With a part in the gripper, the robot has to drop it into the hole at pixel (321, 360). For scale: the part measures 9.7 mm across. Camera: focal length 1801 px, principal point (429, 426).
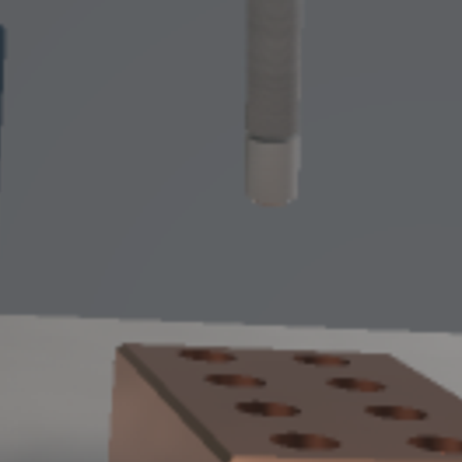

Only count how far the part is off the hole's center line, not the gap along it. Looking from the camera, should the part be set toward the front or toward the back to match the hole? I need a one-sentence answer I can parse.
It should be set toward the back.

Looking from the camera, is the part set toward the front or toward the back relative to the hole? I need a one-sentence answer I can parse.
It is set toward the front.

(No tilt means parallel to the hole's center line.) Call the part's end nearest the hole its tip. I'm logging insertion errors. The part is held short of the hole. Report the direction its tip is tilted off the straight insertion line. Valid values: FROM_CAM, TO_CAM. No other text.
FROM_CAM

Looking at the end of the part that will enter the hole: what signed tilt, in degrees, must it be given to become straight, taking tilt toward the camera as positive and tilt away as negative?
19°

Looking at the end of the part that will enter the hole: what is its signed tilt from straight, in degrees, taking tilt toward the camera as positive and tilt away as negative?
-19°

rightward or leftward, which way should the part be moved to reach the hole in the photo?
rightward

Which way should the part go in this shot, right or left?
It should go right.

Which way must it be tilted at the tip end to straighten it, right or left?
left

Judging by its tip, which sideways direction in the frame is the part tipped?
Right
